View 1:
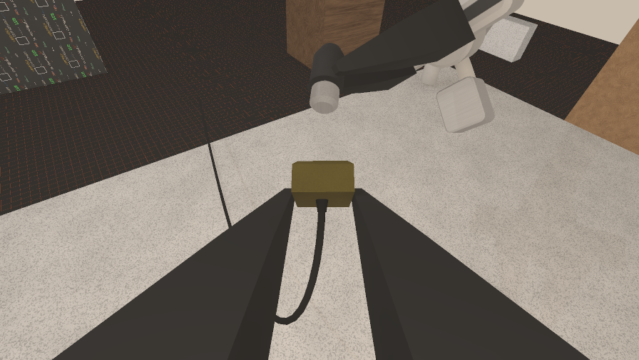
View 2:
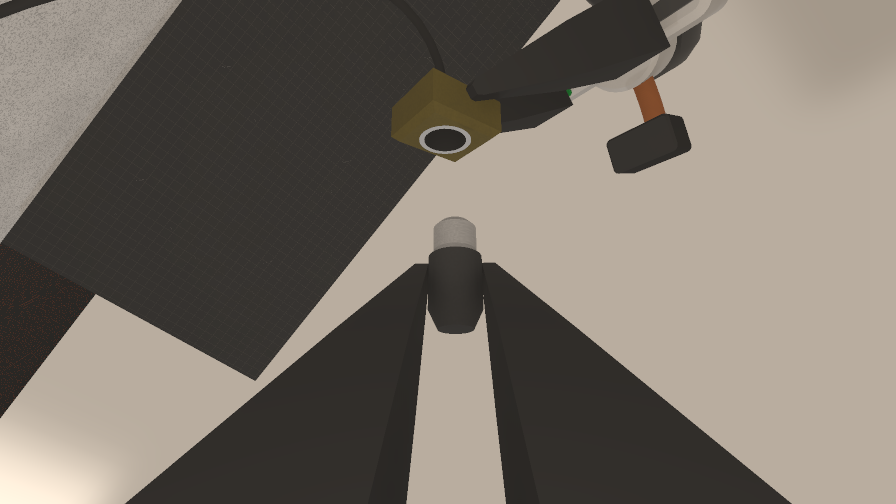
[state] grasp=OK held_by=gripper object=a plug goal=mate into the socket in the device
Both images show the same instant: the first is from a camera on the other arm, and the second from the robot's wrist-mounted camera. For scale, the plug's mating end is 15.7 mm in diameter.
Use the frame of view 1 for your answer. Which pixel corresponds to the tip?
(323,108)
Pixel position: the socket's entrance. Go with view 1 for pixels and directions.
(322,170)
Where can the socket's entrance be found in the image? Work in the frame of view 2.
(445,140)
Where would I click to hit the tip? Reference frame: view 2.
(454,223)
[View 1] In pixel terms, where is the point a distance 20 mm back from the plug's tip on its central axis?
(327,78)
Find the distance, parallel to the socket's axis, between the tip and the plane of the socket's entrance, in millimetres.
34.3 mm
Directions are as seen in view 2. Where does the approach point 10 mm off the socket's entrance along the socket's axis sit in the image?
(445,163)
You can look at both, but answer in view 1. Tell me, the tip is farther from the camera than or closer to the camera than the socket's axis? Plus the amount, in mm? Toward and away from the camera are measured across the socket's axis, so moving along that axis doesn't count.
3.8 mm closer
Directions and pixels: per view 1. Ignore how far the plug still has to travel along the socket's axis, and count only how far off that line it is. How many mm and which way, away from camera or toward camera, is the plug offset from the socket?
3.8 mm toward the camera.
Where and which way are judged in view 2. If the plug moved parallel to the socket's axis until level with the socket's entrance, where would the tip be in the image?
(453,142)
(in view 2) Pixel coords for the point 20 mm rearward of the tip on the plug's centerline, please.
(455,273)
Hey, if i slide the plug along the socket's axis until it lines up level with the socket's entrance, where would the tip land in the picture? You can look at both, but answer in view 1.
(323,167)
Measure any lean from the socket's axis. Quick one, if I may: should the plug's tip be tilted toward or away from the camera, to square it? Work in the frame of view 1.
Away
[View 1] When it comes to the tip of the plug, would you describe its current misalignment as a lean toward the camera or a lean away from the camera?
Toward
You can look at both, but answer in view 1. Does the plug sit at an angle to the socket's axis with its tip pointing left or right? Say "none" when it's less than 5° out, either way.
Left
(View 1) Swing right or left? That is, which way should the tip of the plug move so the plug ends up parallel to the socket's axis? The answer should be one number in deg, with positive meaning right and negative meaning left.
+6
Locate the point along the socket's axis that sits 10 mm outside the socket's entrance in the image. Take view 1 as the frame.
(322,152)
